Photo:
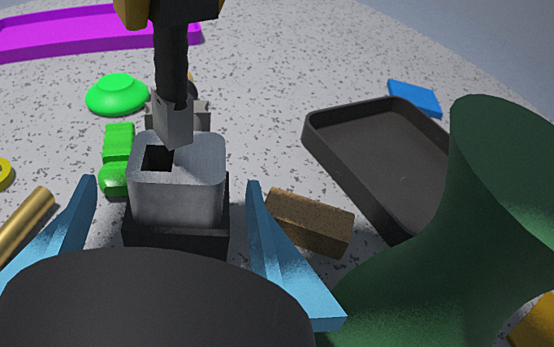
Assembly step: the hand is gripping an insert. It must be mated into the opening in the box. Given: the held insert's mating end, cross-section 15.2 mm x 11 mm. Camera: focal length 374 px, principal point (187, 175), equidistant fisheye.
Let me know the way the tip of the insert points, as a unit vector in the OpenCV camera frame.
[0.00, 0.72, 0.69]
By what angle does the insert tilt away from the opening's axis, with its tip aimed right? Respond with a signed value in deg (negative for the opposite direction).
0.0
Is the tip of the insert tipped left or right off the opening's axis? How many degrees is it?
0.0°
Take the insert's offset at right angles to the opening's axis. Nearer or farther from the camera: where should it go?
nearer
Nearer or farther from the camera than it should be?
farther
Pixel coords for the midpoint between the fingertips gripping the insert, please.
(166, 13)
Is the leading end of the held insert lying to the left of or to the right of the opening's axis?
Right
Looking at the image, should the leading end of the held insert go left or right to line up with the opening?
Left
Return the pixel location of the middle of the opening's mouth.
(158, 157)
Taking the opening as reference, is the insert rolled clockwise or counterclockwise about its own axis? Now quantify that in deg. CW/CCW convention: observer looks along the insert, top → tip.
31.0° counterclockwise
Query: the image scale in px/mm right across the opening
2.4
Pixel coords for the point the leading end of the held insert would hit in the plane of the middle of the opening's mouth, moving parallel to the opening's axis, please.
(173, 151)
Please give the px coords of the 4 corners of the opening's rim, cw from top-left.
(146, 144), (175, 145), (171, 172), (140, 170)
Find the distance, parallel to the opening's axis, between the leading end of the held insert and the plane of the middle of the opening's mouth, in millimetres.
8 mm
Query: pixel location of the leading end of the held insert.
(172, 137)
